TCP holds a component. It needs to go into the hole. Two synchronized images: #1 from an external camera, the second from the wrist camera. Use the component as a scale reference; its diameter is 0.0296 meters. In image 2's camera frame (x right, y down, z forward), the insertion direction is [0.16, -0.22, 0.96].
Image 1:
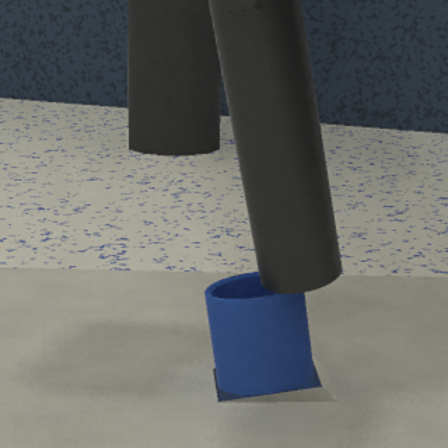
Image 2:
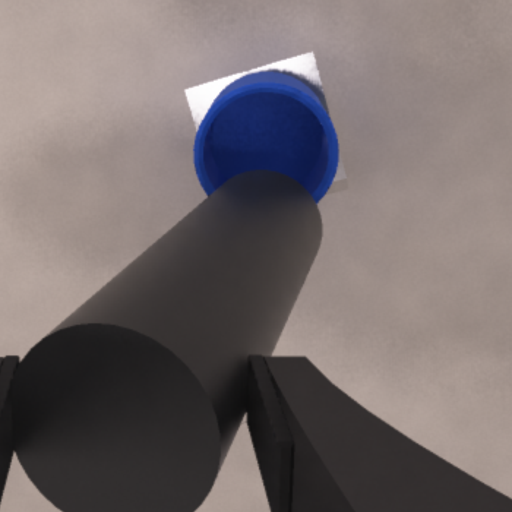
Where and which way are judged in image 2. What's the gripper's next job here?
Swing the component's back end 10° right, pivoting on its tip. Move the component 18.1 mm toward the top of the picture. Then guide it straight in.
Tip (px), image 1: (301, 274)
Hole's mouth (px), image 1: (253, 284)
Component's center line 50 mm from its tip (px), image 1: (279, 143)
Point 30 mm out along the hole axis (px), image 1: (242, 203)
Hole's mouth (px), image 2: (265, 154)
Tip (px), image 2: (262, 227)
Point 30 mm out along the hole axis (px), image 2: (264, 178)
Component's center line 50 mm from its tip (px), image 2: (216, 288)
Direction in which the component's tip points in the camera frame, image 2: [0.33, -0.20, 0.92]
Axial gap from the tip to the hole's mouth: 2.7 mm
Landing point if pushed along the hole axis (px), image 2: (262, 225)
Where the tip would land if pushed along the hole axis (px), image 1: (302, 281)
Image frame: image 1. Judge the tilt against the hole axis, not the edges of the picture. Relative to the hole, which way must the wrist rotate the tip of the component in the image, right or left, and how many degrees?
Left, 3 degrees
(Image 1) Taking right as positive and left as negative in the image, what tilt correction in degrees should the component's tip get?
-3°
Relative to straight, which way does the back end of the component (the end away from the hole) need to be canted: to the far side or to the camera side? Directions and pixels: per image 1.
Far side
